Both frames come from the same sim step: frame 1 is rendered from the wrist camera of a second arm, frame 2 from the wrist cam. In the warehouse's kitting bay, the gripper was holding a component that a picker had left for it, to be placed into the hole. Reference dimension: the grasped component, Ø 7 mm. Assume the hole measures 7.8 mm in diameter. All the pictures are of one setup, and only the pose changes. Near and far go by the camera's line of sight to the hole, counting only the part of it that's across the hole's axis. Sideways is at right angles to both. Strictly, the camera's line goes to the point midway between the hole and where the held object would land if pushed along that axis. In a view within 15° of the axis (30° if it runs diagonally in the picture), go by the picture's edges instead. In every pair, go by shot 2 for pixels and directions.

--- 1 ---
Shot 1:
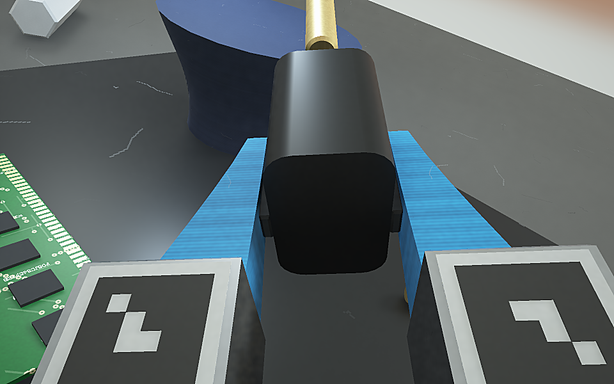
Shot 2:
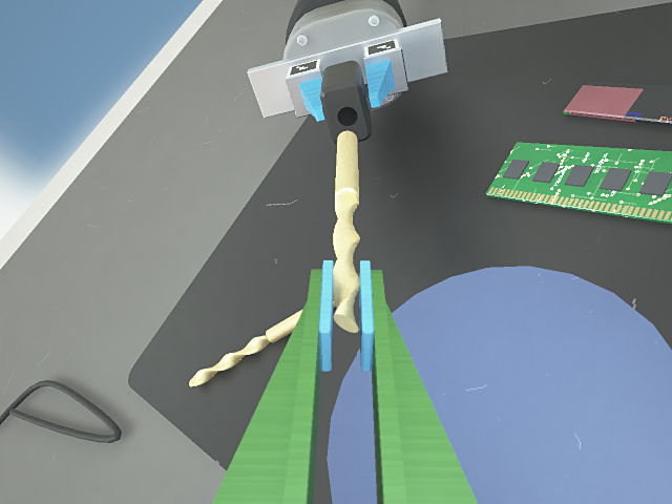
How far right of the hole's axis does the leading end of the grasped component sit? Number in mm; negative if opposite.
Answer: 0.0

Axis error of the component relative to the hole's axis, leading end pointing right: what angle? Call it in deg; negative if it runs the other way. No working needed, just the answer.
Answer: 0.0
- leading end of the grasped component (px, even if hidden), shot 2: (347, 139)
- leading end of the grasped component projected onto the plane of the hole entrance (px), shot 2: (347, 116)
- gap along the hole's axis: 20.8 mm

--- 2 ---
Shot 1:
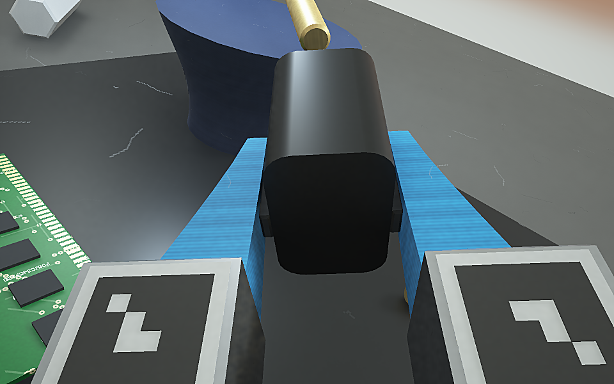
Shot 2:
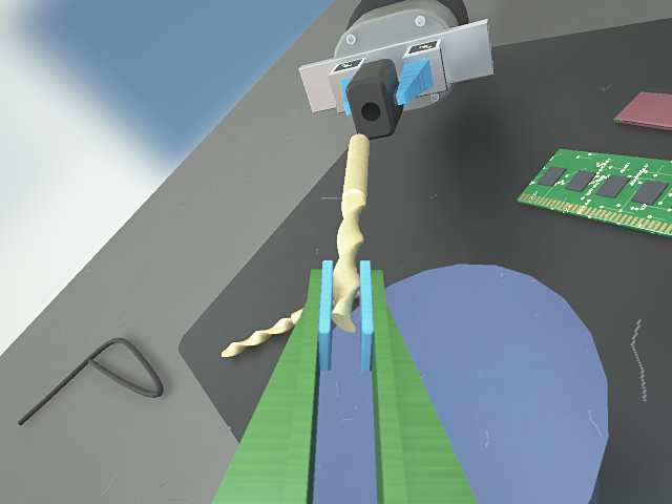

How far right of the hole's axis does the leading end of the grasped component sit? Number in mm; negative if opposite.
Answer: +1.5

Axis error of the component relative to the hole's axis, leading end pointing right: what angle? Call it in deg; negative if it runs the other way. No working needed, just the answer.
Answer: -8.8
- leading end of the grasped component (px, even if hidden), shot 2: (359, 142)
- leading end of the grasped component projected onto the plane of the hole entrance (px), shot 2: (374, 113)
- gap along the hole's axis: 28.4 mm
